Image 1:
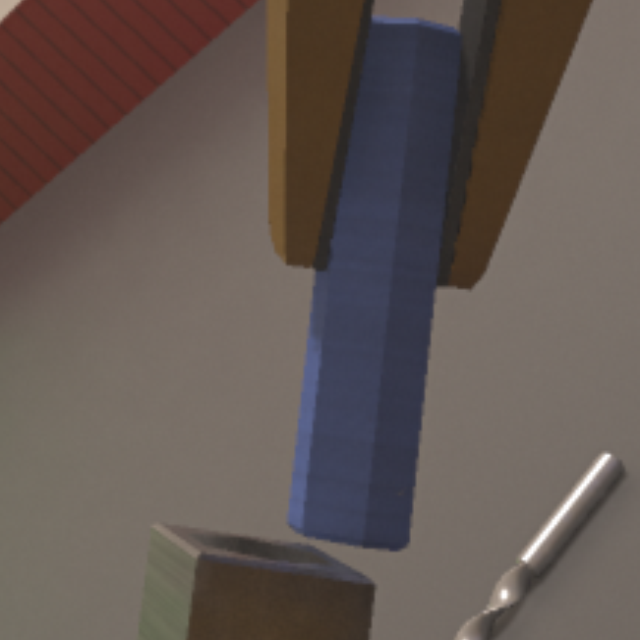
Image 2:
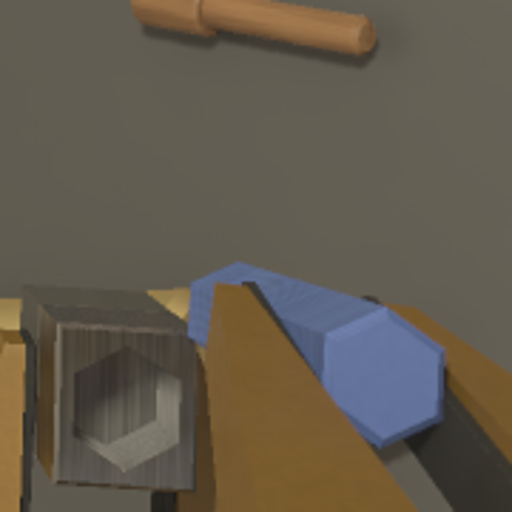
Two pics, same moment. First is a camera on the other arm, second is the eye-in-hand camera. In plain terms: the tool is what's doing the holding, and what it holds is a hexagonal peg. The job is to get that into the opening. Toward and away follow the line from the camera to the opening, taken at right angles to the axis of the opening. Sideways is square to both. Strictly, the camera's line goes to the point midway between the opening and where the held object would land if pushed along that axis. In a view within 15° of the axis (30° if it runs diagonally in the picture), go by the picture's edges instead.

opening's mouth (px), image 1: x=258, y=548
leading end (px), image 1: x=345, y=541
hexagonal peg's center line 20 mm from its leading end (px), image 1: x=373, y=283
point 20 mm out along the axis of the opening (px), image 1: x=291, y=275
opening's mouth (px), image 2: x=126, y=408
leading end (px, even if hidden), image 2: x=233, y=314
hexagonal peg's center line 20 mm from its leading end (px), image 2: x=298, y=341
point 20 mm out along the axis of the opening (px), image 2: x=175, y=462
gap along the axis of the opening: 0.4 mm
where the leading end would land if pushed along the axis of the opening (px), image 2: x=232, y=313
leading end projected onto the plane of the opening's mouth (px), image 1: x=345, y=546

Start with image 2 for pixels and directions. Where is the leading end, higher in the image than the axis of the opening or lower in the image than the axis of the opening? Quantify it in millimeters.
8.1 mm higher

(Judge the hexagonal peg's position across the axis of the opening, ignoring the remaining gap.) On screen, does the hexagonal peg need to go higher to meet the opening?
No

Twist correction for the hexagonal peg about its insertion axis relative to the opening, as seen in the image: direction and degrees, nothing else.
counterclockwise 4°

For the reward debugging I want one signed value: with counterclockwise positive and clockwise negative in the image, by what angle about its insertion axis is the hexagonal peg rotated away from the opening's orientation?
-4°

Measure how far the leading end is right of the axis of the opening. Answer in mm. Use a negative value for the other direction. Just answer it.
9.4

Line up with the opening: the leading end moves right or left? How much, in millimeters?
9.4 mm left

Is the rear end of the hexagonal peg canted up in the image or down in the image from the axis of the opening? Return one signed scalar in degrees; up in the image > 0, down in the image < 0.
3

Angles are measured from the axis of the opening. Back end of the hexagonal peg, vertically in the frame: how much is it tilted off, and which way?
3°, up

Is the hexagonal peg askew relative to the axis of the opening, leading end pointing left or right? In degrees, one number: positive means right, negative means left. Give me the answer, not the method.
-1

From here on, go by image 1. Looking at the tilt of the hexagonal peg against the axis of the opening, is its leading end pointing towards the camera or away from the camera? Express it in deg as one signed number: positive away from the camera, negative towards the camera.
-3
